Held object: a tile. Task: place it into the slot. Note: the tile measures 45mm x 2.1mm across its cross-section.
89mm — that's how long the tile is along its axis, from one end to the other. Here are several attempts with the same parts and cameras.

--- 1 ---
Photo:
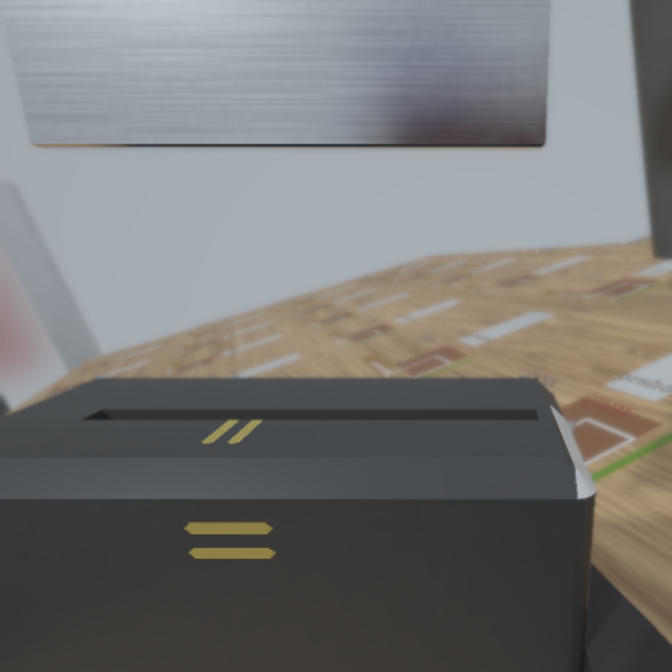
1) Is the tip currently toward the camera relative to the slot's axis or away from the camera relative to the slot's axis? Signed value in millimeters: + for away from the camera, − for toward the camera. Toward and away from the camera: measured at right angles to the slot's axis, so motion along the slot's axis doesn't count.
0.1
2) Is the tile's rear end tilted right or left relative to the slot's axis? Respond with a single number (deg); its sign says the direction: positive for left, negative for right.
0
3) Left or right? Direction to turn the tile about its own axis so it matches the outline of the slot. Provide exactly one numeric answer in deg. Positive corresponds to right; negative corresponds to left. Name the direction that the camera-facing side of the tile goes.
0

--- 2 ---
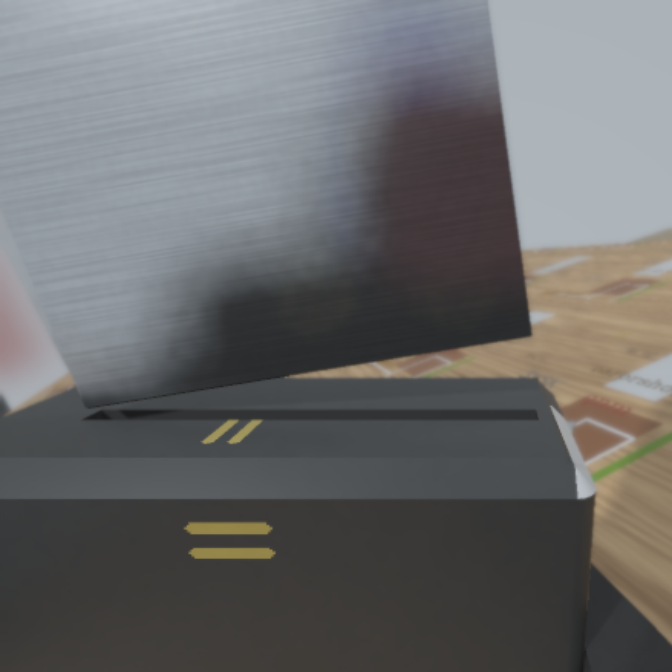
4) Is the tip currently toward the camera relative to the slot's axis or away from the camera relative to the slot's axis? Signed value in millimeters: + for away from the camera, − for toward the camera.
-0.2
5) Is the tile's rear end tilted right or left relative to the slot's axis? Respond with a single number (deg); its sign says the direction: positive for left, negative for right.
9
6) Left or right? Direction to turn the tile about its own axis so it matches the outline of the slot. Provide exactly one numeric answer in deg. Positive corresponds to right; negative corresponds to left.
-1
